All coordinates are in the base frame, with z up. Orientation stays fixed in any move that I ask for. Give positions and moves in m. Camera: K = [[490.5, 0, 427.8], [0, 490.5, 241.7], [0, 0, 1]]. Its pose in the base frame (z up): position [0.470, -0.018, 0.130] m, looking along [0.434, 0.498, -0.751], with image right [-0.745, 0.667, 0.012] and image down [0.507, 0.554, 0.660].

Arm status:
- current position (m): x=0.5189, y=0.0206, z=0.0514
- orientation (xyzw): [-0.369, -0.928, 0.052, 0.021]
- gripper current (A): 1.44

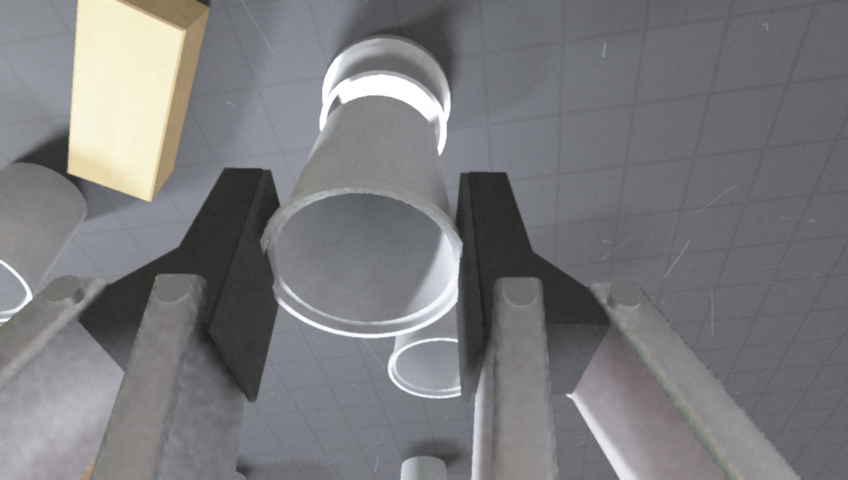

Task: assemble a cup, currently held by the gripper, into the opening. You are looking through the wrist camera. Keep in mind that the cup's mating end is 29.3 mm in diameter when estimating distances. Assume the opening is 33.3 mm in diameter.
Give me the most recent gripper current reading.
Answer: 1.44 A
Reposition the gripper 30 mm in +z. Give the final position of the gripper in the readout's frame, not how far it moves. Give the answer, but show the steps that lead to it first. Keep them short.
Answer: Now at x=0.5189, y=0.0206, z=0.0514
Move by x=0.0000, y=0.0000, z=0.0300
x: 0.5189 + 0.0000 = 0.5189
y: 0.0206 + 0.0000 = 0.0206
z: 0.0514 + 0.0300 = 0.0814
So: x=0.5189, y=0.0206, z=0.0814
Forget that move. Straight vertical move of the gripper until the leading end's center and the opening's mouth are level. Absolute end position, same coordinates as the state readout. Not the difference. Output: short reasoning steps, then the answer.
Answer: Now at x=0.5189, y=0.0206, z=0.0514
Move by x=0.0000, y=0.0000, z=-0.0198
x: 0.5189 + 0.0000 = 0.5189
y: 0.0206 + 0.0000 = 0.0206
z: 0.0514 - 0.0198 = 0.0316
So: x=0.5189, y=0.0206, z=0.0316
